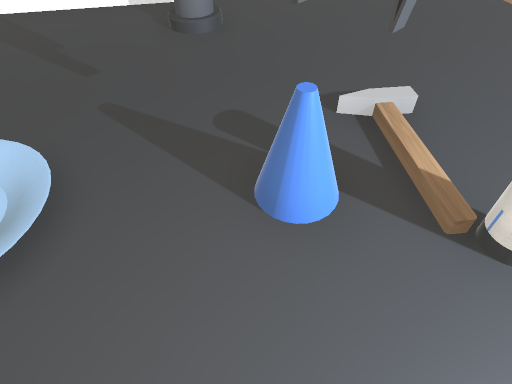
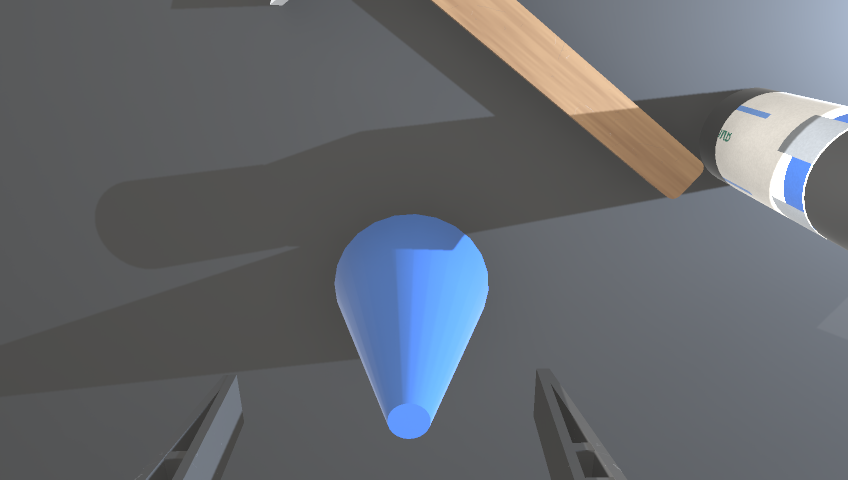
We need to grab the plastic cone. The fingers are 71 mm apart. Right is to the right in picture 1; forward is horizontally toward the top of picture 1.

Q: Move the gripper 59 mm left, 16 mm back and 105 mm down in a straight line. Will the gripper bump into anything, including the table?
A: Yes
